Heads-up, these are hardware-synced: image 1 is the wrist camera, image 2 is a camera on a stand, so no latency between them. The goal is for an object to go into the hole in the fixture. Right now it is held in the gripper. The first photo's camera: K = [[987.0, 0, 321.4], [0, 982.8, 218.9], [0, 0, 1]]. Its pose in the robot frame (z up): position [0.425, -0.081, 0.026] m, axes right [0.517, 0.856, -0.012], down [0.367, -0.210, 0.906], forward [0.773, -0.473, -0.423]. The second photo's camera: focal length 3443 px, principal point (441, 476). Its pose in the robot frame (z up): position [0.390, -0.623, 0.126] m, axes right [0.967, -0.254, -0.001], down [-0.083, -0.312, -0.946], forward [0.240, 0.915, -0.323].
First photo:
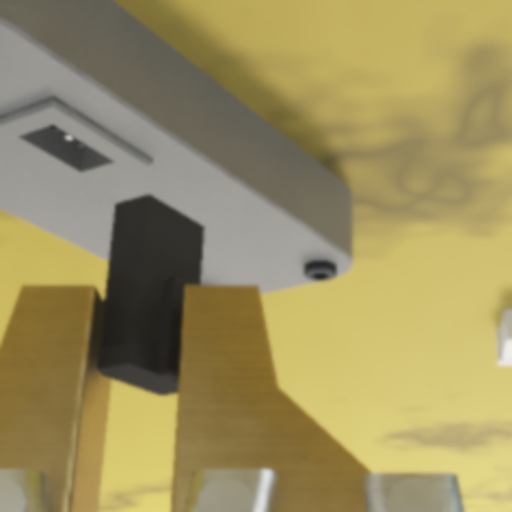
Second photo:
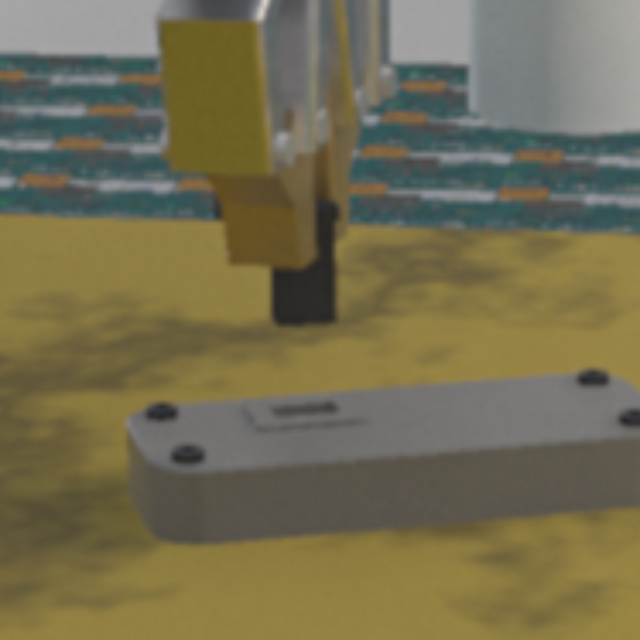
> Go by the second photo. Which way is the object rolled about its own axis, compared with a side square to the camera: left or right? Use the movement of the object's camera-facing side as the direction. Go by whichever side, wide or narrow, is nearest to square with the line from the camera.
Right
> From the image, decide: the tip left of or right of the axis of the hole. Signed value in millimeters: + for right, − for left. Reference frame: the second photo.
0
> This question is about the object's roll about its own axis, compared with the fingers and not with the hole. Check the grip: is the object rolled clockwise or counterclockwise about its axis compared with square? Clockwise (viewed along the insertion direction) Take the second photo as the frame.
Counterclockwise
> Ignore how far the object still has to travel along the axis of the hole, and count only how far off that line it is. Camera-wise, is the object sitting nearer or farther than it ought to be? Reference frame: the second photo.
farther
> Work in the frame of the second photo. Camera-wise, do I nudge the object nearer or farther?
nearer
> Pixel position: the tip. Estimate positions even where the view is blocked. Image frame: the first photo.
(161, 213)
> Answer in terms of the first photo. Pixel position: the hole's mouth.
(67, 149)
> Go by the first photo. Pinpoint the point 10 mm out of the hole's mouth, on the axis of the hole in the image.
(56, 230)
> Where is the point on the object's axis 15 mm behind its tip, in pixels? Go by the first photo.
(148, 352)
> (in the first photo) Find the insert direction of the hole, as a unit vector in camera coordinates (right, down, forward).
[0.01, -0.91, 0.42]
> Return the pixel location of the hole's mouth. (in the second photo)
(305, 409)
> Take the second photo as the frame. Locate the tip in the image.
(303, 322)
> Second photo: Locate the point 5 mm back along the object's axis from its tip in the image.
(303, 289)
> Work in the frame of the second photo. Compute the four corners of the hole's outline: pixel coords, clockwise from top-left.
(268, 407), (333, 401), (341, 412), (276, 417)
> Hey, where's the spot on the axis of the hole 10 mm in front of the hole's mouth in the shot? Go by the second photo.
(304, 344)
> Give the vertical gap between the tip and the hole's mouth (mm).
10 mm
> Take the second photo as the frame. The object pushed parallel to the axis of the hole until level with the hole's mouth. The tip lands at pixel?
(304, 384)
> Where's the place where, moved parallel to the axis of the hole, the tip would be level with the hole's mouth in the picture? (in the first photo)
(168, 132)
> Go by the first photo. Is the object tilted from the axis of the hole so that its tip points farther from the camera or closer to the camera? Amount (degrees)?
0 degrees
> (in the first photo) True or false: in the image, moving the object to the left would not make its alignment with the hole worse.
True
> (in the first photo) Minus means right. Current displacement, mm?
-11 mm
